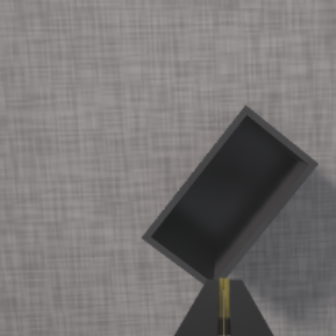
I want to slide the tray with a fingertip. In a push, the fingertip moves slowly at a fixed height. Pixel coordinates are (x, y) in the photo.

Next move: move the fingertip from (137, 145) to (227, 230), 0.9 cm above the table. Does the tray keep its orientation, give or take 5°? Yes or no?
No
